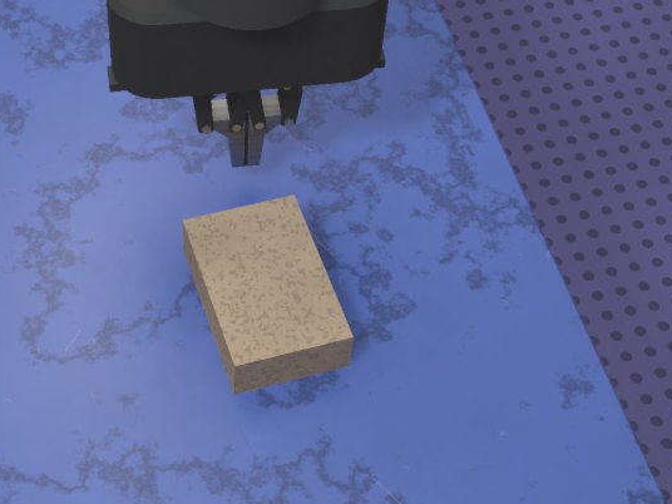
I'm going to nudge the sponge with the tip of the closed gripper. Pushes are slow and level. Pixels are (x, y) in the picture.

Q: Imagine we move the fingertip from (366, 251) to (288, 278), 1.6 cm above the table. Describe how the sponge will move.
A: It slides along with almost no turn.
